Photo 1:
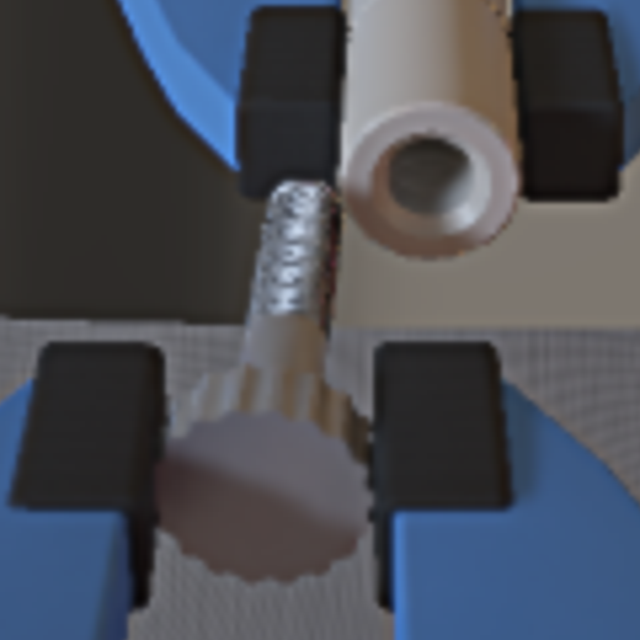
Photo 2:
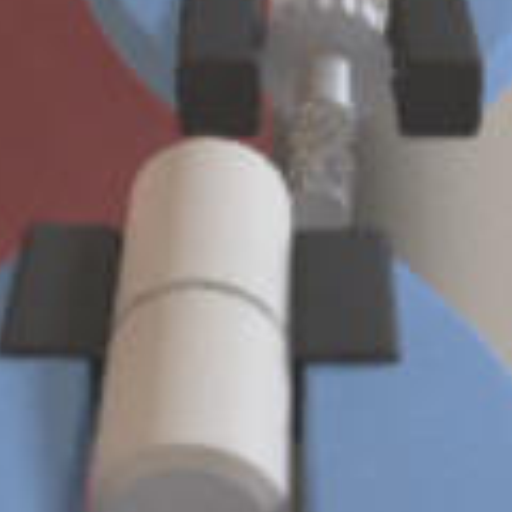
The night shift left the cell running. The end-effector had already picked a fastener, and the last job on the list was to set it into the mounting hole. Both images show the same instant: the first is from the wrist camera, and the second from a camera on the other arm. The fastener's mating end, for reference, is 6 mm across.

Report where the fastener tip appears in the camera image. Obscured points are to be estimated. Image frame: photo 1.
(306, 211)
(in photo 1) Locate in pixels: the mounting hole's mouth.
(430, 185)
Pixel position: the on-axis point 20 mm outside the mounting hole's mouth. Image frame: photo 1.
(432, 325)
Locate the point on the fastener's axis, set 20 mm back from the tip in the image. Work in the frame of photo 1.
(283, 361)
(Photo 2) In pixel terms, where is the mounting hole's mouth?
(210, 205)
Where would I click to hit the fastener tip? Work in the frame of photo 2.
(317, 215)
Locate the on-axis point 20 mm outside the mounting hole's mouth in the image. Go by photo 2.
(218, 98)
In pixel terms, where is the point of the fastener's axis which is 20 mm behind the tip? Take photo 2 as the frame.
(323, 114)
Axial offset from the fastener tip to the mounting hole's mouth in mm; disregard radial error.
1.2 mm
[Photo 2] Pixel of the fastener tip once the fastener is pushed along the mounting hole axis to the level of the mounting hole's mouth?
(317, 223)
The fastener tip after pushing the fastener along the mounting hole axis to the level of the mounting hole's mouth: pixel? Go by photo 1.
(307, 203)
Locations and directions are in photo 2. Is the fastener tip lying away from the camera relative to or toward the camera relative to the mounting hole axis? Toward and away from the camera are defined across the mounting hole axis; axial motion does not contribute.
Away
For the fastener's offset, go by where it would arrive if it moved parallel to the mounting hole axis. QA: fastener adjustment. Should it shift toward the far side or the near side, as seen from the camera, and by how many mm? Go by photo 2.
Near side, 1.5 mm
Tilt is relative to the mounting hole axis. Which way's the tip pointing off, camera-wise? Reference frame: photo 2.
Toward the camera.
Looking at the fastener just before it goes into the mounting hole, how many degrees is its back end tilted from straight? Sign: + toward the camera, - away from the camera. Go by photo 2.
-2°
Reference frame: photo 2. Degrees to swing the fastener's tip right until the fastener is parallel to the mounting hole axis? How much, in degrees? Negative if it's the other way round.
2
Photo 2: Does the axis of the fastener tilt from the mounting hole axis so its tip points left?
Yes
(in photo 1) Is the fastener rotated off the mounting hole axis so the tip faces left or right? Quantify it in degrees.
2 deg right
